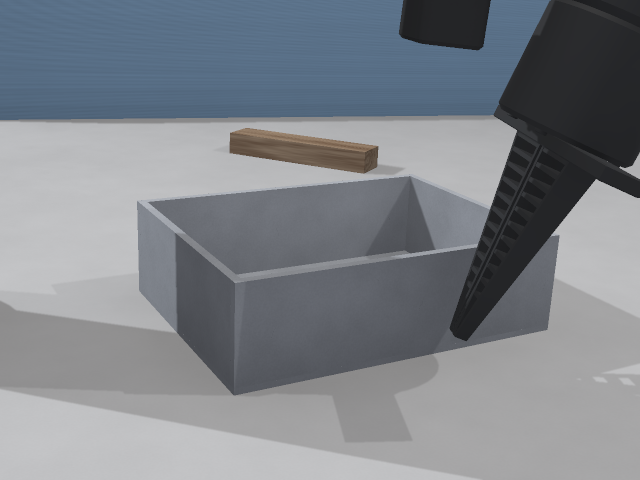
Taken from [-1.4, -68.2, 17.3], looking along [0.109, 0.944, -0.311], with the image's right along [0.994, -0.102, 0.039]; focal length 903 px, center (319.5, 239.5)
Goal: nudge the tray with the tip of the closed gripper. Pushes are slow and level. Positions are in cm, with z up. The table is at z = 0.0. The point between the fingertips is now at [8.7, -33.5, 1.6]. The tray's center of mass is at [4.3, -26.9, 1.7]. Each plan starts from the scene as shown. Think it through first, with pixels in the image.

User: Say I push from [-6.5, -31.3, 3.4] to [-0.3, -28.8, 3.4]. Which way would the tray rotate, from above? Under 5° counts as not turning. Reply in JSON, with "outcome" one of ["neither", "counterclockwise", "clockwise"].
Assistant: Center of mass: [338, 278]
Path: [102, 277] to [246, 257]
The line of the push goes through the center of mass.
That leaves almost no lever to turn it.
Answer: {"outcome": "neither"}

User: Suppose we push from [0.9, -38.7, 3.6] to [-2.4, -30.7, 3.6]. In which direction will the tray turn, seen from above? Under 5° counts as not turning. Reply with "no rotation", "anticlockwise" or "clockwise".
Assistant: Center of mass: [338, 278]
Path: [286, 343] to [198, 266]
Looking along the push, its line passes 7.7 cm left of the center of mass.
Pushing on the left turns it clockwise.
Answer: clockwise

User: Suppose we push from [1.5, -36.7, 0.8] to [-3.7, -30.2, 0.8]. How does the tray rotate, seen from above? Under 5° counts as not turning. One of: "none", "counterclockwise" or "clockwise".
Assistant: Center of mass: [338, 278]
Path: [297, 387] to [169, 321]
Looking along the push, its line passes 8.3 cm left of the center of mass.
Pushing on the left turns it clockwise.
Answer: clockwise
